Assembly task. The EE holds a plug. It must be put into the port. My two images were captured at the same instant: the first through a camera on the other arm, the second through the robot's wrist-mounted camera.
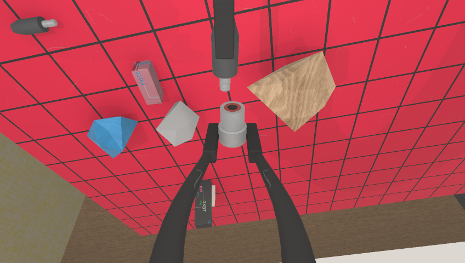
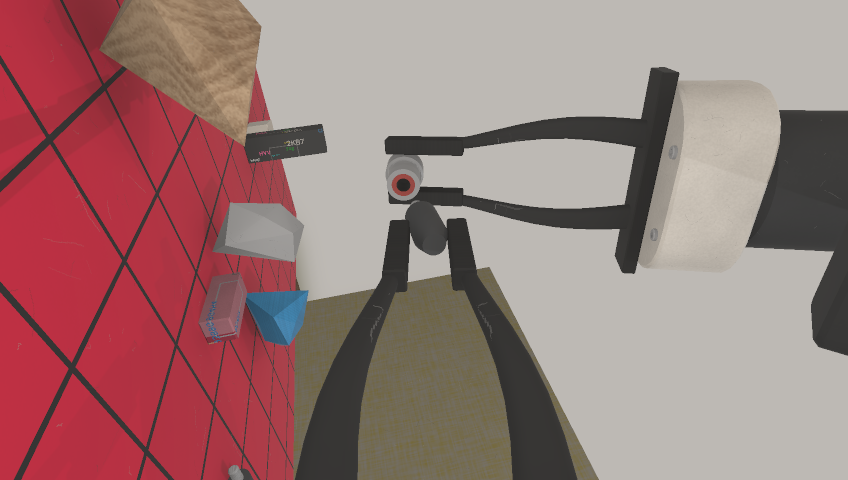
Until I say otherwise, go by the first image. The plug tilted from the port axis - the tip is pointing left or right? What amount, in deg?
1.2° left
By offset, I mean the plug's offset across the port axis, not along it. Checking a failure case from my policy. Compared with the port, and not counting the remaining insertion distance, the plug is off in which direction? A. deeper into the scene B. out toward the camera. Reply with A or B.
B
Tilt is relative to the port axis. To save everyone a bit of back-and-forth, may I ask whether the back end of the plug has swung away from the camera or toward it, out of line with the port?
Toward
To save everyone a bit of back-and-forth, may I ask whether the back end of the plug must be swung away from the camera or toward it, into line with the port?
Away
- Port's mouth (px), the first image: [232, 107]
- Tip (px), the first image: [225, 89]
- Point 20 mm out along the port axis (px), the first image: [232, 74]
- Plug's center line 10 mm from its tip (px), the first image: [225, 73]
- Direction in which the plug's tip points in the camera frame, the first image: [-0.02, 0.69, 0.73]
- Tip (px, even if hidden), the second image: [416, 205]
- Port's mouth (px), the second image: [403, 185]
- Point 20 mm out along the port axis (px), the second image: [401, 203]
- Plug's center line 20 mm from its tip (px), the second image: [425, 225]
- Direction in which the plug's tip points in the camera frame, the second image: [-0.18, -0.42, 0.89]
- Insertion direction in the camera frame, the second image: [0.00, -0.46, 0.89]
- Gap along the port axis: 0.014 m
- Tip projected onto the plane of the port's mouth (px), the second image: [416, 193]
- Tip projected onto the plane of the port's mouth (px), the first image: [225, 112]
